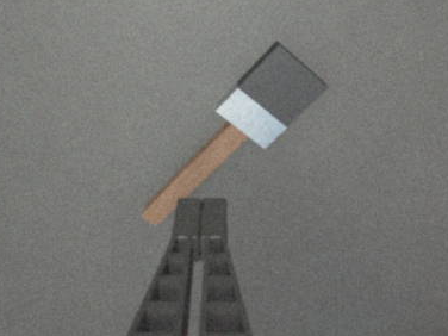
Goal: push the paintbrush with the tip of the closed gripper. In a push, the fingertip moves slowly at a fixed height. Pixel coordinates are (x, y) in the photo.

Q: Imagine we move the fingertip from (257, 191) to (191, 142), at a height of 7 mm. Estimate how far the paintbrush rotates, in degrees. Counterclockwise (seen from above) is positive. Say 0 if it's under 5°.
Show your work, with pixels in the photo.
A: In the photo, it goes mostly left.
The center of mass is at (237, 128).
The push's line passes below the center of mass.
Pushing left, below the center of mass, turns it clockwise.
Answer: -25
